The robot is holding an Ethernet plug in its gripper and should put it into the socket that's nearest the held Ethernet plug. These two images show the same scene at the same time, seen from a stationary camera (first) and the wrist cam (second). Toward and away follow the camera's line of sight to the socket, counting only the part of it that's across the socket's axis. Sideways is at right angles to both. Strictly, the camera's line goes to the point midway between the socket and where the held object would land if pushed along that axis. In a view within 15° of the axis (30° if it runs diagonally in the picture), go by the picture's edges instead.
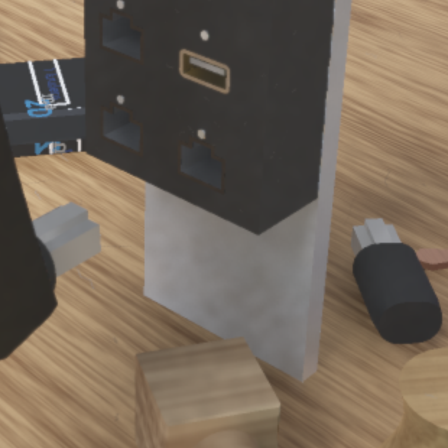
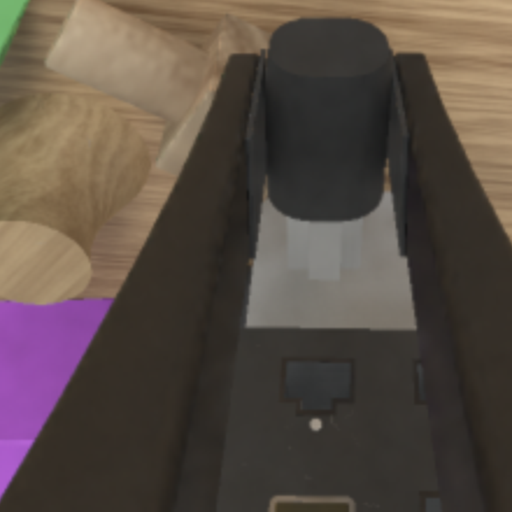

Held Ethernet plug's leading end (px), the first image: (81, 227)
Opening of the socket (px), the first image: (201, 166)
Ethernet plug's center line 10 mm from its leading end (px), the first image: (46, 247)
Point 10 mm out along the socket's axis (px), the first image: (171, 183)
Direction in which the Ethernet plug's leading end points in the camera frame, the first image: [0.71, -0.38, 0.59]
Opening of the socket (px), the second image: (317, 379)
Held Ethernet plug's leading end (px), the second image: (323, 252)
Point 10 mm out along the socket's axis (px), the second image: (317, 348)
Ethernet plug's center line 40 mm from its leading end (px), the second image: (328, 60)
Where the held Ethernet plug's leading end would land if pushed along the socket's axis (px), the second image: (324, 380)
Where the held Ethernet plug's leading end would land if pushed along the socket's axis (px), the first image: (196, 164)
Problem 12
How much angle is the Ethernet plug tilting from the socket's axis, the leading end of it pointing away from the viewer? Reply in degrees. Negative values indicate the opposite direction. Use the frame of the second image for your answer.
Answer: -2
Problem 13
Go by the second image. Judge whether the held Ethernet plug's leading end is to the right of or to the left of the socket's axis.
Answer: Right
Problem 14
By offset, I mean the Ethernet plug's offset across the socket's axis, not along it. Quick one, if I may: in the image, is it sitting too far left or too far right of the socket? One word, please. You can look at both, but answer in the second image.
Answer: right
